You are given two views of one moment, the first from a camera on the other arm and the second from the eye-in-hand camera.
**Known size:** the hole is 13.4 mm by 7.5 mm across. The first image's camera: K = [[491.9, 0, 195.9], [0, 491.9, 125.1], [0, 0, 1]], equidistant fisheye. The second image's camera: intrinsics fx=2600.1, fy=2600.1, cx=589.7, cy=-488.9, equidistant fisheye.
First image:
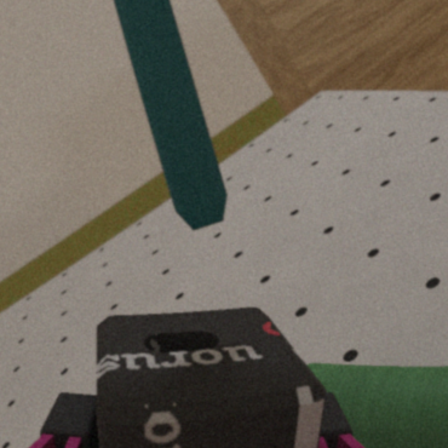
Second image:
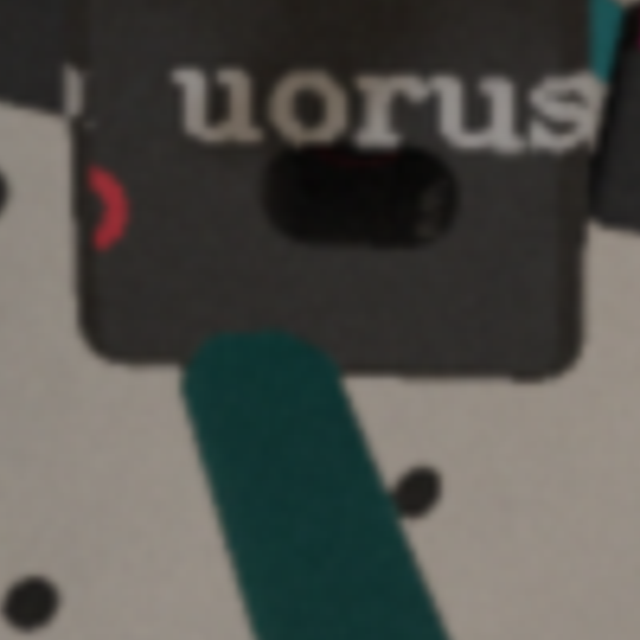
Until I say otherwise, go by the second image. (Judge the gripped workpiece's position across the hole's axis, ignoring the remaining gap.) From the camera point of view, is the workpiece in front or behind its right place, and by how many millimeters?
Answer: Behind, 3.1 mm
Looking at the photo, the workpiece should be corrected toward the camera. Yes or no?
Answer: Yes
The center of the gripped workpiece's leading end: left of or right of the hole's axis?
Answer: left
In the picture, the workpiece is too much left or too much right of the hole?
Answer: Too much left
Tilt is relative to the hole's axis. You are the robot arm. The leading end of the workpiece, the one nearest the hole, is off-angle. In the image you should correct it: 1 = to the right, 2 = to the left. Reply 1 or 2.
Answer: 1
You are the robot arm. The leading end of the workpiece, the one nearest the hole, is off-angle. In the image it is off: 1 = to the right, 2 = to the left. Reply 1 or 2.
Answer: 2
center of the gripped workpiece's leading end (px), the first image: (208, 224)
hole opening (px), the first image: (181, 341)
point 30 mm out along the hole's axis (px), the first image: (182, 175)
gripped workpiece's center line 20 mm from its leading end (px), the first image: (174, 111)
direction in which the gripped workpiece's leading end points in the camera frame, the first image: [0.28, 0.96, 0.03]
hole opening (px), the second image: (359, 195)
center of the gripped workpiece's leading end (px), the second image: (247, 347)
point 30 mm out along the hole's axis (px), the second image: (311, 385)
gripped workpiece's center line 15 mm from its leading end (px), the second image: (292, 476)
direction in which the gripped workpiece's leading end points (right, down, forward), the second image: [-0.28, -0.18, 0.94]
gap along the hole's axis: 21.0 mm
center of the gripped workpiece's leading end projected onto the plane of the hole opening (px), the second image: (288, 219)
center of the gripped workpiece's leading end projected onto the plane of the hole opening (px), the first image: (206, 334)
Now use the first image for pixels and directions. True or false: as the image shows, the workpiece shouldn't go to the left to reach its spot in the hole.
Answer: False
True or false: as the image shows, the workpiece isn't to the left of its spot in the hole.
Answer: True
